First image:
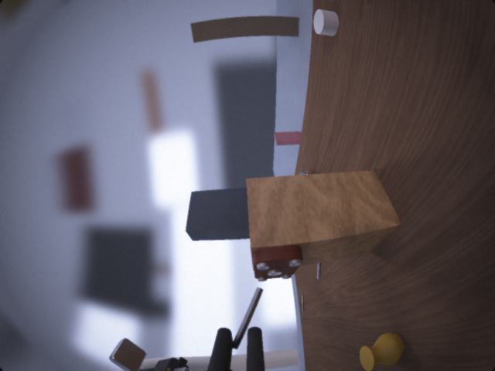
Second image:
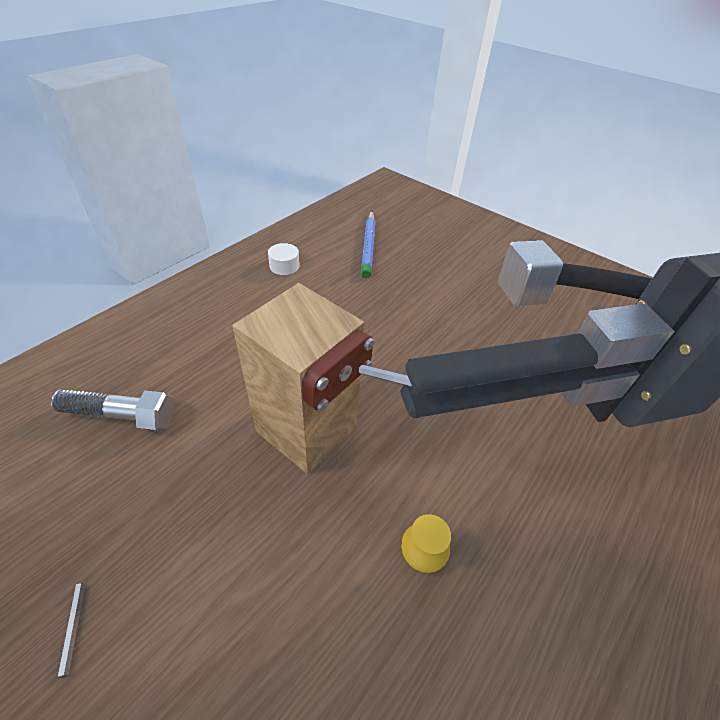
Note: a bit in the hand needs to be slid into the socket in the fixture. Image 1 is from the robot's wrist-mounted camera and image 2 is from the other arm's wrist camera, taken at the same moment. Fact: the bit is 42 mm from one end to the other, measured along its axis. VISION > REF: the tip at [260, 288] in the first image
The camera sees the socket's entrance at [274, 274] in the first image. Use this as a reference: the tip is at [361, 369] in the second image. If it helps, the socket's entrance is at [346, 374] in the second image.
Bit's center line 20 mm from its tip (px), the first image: [248, 317]
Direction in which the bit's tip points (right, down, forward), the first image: [0.38, -0.72, 0.58]
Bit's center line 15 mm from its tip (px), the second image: [383, 375]
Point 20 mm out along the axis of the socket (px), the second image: [376, 394]
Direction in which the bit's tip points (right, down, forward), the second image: [-0.72, -0.17, 0.67]
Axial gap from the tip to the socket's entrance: 8.8 mm
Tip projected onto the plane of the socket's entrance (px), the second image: [348, 360]
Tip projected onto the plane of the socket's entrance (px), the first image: [259, 275]

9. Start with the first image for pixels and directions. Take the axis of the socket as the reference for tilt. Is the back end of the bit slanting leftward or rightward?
It slants leftward.

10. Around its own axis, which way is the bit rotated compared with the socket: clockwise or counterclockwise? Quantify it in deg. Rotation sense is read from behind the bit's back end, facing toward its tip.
Unclear from this view: somewhere between 20.0° clockwise and 10.0° counterclockwise. I'd look again from closer, or from another side.

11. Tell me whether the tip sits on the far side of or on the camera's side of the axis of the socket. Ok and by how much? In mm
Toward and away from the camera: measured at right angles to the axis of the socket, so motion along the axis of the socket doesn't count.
1.3 mm to the camera's side

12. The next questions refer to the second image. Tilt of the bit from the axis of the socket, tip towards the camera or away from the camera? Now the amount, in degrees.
20.9° away

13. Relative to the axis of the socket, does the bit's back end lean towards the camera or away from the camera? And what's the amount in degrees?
20.9° towards
